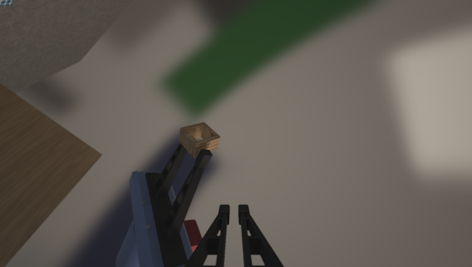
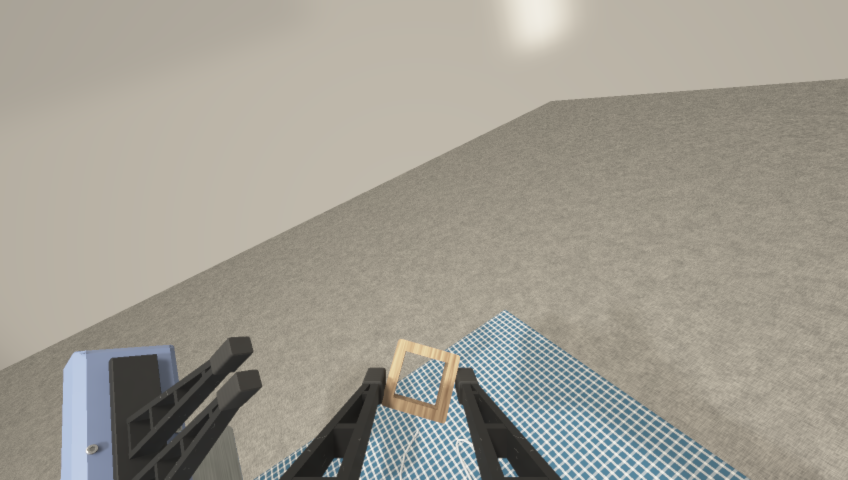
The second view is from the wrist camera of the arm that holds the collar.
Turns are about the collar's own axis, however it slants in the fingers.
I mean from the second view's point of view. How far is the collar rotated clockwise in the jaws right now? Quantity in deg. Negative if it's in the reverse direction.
15

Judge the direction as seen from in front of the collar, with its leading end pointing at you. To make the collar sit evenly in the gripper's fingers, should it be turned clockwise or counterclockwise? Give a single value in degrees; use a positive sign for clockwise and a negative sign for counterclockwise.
15

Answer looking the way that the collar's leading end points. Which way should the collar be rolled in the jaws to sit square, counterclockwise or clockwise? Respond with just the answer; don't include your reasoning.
Counterclockwise

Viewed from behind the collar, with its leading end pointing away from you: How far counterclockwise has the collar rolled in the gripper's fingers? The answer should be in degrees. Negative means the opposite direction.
-15
